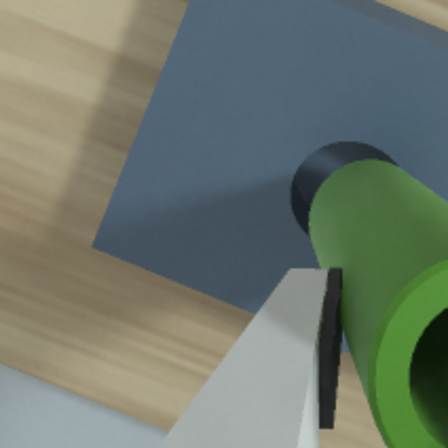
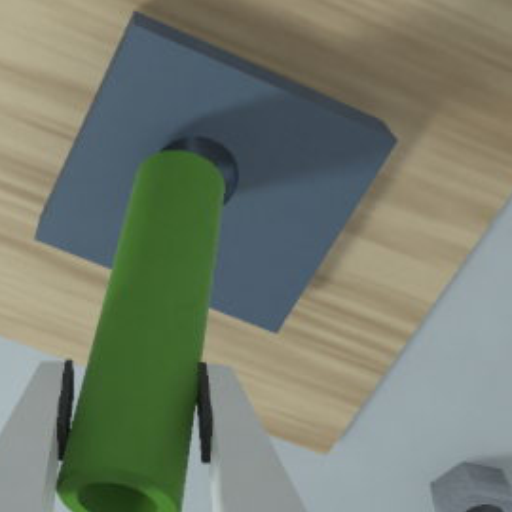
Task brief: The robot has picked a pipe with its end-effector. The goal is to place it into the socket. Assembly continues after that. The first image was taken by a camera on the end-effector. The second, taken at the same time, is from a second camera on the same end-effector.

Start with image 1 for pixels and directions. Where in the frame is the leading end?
(369, 221)

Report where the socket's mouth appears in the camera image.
(349, 197)

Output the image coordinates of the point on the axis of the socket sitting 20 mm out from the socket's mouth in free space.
(344, 247)

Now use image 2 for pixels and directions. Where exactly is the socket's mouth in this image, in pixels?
(194, 177)

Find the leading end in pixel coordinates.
(180, 184)

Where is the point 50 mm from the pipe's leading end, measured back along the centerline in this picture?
(149, 339)

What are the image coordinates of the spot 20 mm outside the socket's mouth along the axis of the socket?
(198, 211)

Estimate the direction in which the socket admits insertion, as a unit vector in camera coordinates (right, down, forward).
[0.01, -0.38, 0.92]

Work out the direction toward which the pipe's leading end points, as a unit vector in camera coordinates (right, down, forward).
[0.18, -0.63, 0.75]

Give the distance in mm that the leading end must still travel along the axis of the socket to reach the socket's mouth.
7.3 mm

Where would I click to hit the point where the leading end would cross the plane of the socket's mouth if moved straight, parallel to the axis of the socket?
(178, 172)

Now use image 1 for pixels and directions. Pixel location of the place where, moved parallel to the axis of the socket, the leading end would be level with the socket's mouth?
(370, 204)

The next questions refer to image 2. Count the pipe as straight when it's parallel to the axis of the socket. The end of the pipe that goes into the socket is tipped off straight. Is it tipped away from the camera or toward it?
toward

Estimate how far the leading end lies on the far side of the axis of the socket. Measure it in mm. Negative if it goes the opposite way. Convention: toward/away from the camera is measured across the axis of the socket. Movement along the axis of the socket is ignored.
-1.9

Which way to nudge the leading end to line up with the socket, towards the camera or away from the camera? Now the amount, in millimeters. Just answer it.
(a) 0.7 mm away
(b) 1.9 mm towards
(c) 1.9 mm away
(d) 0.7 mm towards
c

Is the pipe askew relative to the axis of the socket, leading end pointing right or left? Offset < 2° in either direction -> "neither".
right
